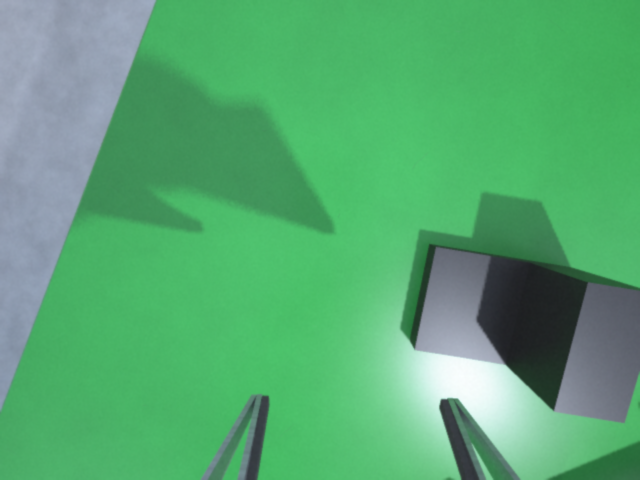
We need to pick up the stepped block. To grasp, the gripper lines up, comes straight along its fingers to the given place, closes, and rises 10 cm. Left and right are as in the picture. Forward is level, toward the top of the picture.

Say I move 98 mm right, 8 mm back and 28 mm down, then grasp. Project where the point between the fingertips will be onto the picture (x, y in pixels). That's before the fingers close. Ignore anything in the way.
(598, 380)

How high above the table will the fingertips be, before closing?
48 mm

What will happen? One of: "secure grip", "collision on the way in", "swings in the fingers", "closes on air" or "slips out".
secure grip
